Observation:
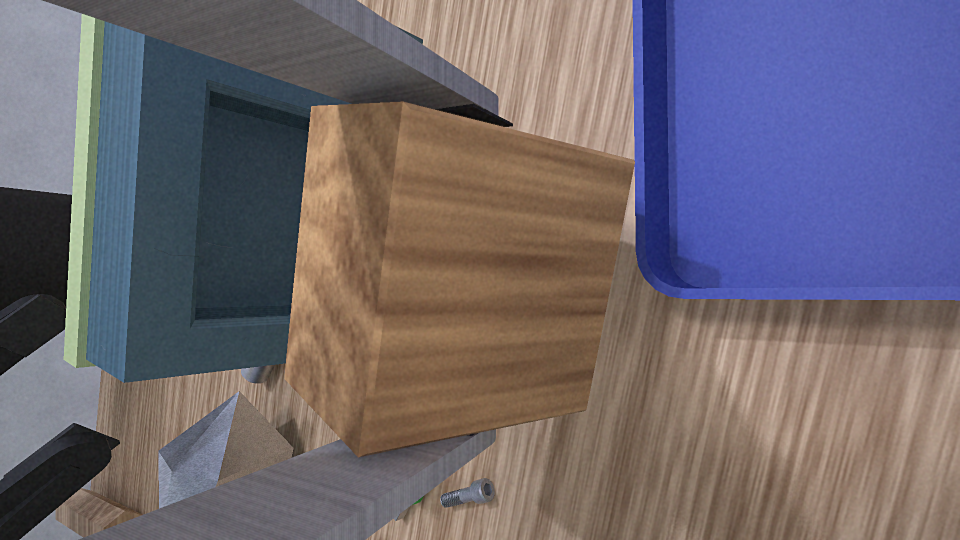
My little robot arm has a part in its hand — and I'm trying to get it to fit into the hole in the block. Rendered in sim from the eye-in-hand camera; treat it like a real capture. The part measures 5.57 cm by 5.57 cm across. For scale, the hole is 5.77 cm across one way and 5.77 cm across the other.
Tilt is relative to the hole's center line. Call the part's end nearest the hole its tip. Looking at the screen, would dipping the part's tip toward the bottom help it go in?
Yes
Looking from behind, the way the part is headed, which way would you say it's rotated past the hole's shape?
Counterclockwise.
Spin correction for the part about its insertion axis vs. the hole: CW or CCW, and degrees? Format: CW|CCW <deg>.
CW 2
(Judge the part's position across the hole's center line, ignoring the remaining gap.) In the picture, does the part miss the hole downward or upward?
It misses downward in the picture.
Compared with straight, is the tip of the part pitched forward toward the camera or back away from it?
The tip is pitched back away from the camera.
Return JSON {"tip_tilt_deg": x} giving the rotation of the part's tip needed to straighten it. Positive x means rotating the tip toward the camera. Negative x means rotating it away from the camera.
{"tip_tilt_deg": 13}
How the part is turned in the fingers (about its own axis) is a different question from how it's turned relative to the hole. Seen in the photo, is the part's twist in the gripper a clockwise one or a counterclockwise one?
It's a clockwise twist.
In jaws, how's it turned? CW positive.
+2°
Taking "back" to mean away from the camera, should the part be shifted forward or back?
back
